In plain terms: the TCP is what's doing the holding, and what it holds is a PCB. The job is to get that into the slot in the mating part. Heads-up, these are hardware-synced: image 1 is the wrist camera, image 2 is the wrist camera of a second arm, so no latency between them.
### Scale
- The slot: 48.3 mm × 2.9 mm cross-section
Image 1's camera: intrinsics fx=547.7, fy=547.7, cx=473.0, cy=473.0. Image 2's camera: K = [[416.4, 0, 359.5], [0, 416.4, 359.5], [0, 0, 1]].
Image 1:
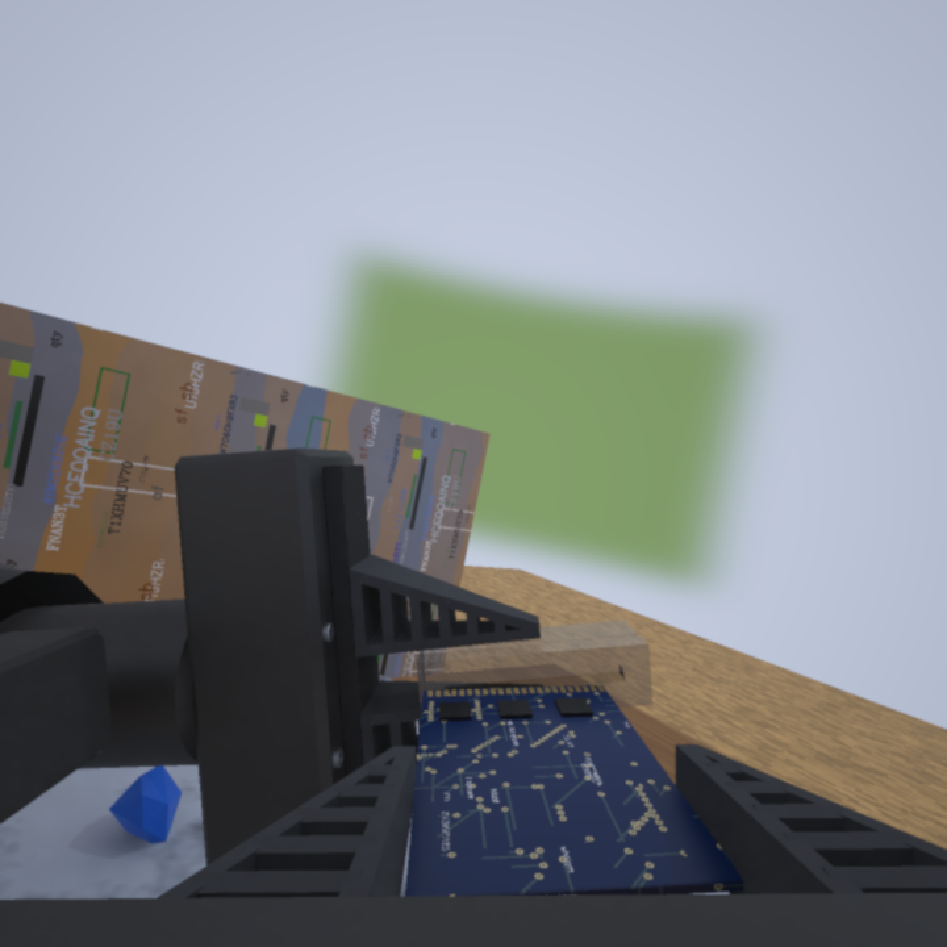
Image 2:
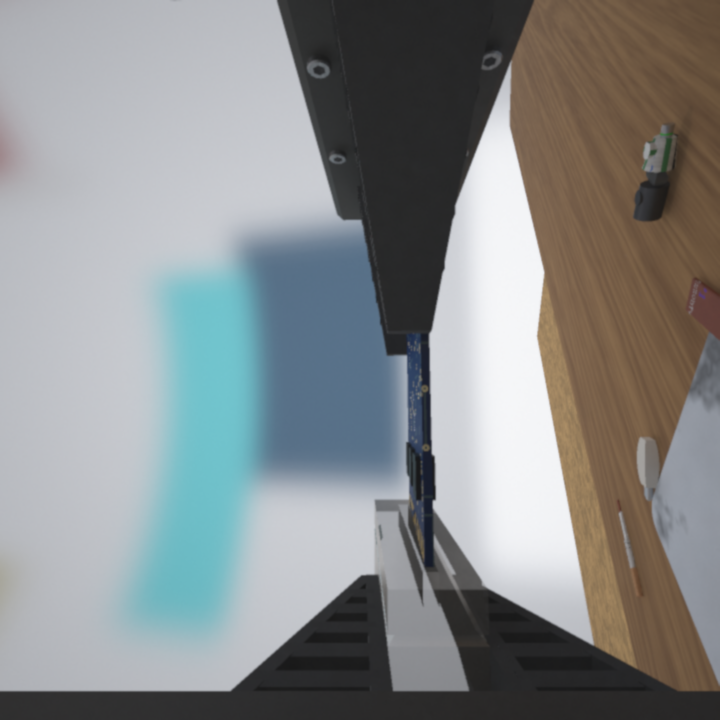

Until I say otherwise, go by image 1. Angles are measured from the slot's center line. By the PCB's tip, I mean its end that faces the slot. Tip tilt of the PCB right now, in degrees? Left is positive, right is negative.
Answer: +2°
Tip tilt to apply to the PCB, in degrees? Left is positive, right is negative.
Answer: -2°
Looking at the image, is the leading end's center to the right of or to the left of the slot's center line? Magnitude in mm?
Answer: 6 mm left
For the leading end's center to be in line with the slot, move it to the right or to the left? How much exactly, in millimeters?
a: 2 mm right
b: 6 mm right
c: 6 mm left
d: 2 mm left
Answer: b
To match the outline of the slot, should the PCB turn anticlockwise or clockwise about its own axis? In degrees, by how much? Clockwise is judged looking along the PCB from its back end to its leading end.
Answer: 4° anticlockwise
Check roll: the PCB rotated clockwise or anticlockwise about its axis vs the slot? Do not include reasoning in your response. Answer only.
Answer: clockwise
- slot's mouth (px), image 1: (535, 683)
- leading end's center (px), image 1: (513, 690)
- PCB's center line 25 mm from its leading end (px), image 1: (528, 738)
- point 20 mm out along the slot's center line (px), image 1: (548, 718)
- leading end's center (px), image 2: (418, 528)
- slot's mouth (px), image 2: (413, 530)
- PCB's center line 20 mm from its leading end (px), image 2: (417, 437)
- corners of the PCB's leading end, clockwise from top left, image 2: (409, 505), (415, 505), (434, 567), (424, 567)
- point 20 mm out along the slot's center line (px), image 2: (412, 444)
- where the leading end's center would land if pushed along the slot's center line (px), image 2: (418, 538)
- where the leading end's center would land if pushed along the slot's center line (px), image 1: (512, 687)
